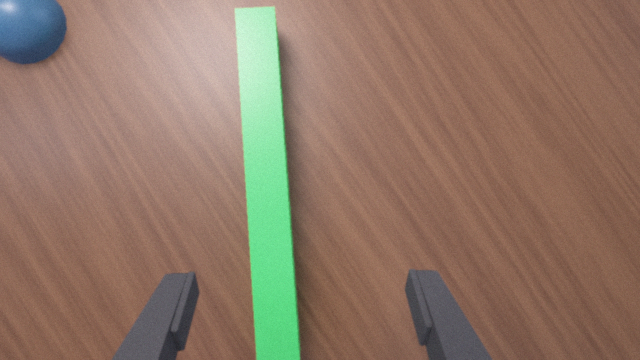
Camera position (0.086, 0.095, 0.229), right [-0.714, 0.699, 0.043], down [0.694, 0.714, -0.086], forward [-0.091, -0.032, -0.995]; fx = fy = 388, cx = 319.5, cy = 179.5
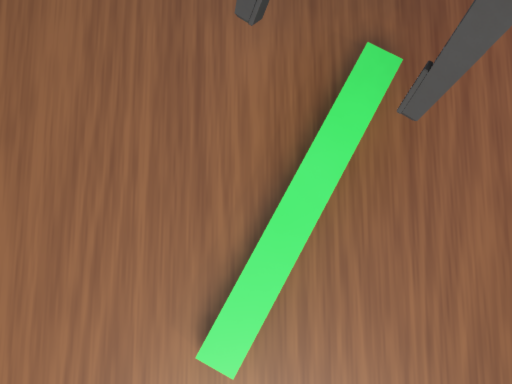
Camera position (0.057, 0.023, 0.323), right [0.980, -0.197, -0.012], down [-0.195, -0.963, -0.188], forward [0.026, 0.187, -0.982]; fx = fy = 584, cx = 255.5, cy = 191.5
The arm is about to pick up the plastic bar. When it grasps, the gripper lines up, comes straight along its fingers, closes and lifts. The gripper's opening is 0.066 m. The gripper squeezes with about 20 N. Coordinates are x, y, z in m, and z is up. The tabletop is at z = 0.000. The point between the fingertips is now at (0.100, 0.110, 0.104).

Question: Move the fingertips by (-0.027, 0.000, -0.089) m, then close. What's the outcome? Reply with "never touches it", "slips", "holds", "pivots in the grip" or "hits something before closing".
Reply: hits something before closing

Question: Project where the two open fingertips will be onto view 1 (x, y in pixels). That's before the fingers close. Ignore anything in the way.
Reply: (279, 217) and (398, 216)

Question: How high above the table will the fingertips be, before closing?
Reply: 0.015 m

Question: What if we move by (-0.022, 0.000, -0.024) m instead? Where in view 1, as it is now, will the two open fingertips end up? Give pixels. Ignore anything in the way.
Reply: (258, 228) and (429, 227)

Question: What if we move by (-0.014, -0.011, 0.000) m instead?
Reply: (207, 225) and (413, 224)

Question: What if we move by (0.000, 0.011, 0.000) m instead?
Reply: (221, 306) and (429, 302)

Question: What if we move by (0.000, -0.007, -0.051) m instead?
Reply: (218, 251) and (366, 249)
